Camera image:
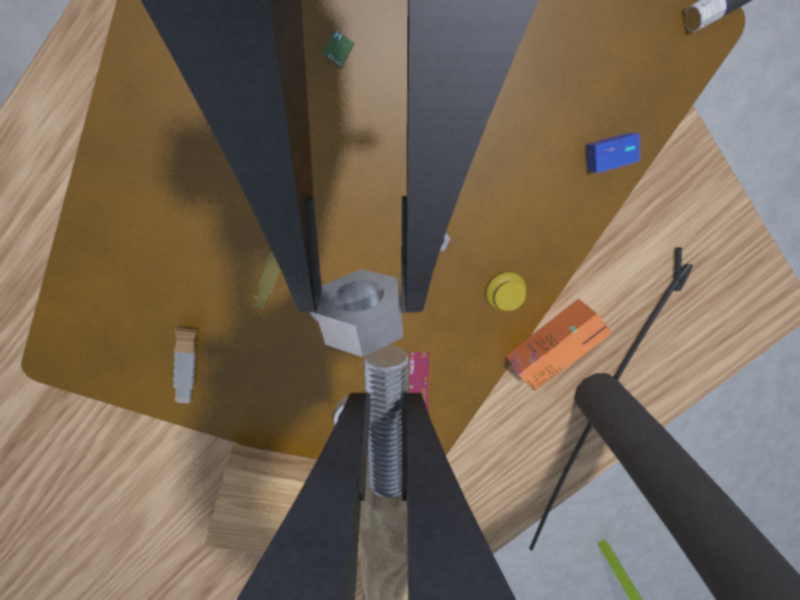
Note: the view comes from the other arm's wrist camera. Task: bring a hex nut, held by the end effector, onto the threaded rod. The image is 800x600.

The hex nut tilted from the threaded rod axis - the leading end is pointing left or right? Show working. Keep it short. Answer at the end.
Leading end at (365, 326)
10 mm back along its center line: (358, 295)
If it were straight, that would be at (364, 291)
The difference has a component of 5.3 px left
At about 4.12 px/mm, that's 5.3 / 4.12 = 1.3 mm
Its rear end leans asin(1.3 / 10) = 7° that way, so its leading end points right
Answer: Right

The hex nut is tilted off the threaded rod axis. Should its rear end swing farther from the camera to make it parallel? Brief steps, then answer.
Leading end at (365, 326)
10 mm back along its center line: (358, 295)
If it were straight, that would be at (364, 291)
The difference has a component of 3.5 px closer to the camera
At about 1.74 px/mm, that's 3.5 / 1.74 = 2.0 mm
Its rear end leans asin(2.0 / 10) = 12° that way, so its leading end points farther from the camera
Answer: Yes
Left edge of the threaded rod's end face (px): (364, 356)
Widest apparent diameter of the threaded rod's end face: 44 px
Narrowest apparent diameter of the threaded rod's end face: 24 px
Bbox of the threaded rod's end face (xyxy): [364, 344, 407, 368]
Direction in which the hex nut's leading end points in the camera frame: [0.12, 0.78, 0.61]
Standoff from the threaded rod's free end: 8.5 mm
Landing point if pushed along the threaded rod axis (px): (366, 354)
